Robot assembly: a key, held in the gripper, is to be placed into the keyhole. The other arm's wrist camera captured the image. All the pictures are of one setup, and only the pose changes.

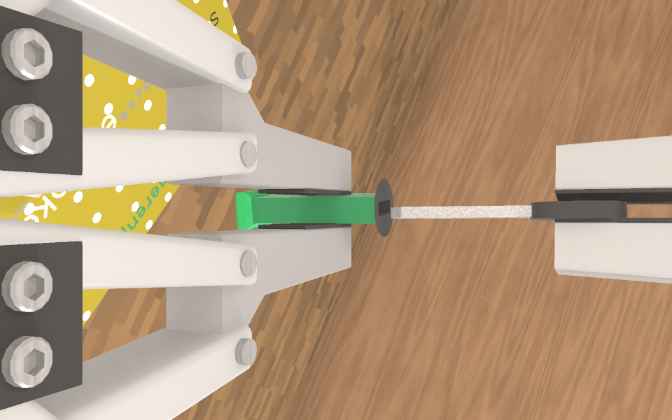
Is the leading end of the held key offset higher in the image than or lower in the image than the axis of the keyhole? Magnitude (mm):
1.3 mm lower
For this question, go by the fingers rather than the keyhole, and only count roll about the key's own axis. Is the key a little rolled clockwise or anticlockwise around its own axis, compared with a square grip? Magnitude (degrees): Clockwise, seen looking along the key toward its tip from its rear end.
8.7 degrees anticlockwise
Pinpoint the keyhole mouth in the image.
[384, 207]

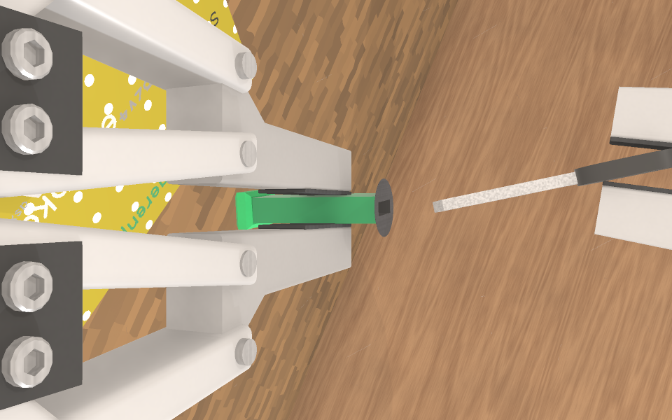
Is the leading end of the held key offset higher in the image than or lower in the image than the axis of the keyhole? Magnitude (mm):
0.0 mm
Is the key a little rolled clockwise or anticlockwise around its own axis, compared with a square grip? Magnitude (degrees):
0.3 degrees anticlockwise
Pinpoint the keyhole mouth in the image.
[384, 207]

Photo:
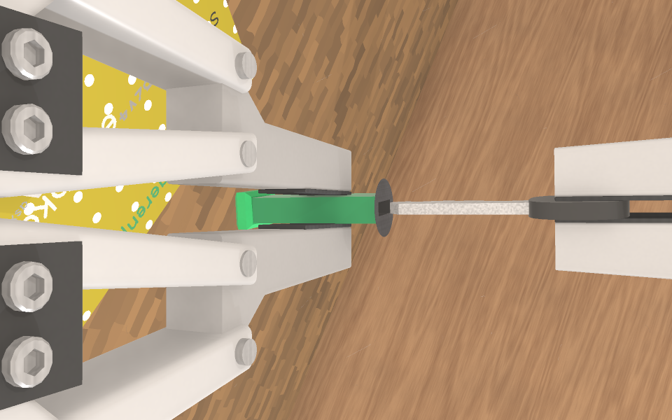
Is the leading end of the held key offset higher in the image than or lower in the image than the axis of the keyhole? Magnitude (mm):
0.0 mm
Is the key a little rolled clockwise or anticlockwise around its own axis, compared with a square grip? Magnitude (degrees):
0.0 degrees
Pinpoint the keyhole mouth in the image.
[384, 207]

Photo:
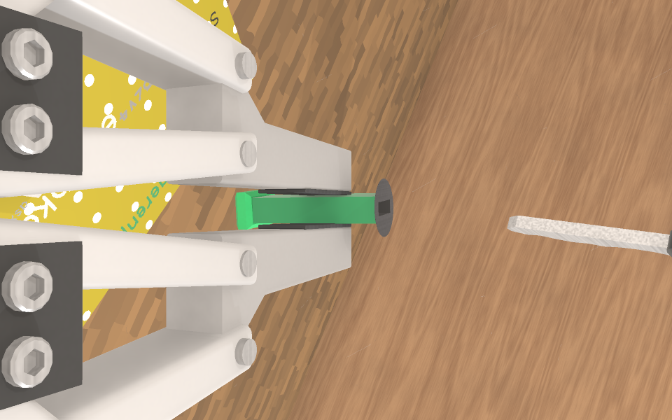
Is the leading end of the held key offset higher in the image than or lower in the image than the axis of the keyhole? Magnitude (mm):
3.7 mm lower
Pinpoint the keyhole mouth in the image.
[384, 207]

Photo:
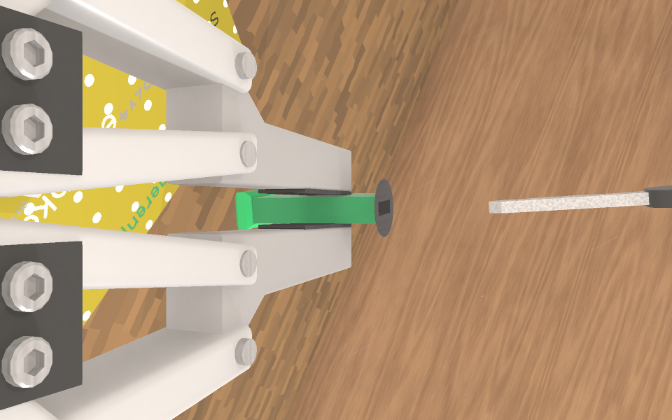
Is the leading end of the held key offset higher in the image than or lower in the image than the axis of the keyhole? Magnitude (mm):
0.0 mm
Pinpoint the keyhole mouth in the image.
[384, 207]

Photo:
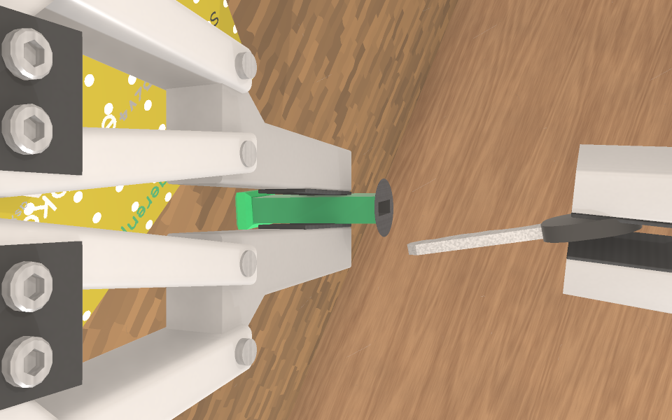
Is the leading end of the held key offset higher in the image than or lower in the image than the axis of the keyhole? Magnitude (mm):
9.8 mm lower
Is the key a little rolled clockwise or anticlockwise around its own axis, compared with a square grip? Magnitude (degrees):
26.7 degrees clockwise
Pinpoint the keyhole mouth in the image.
[384, 207]
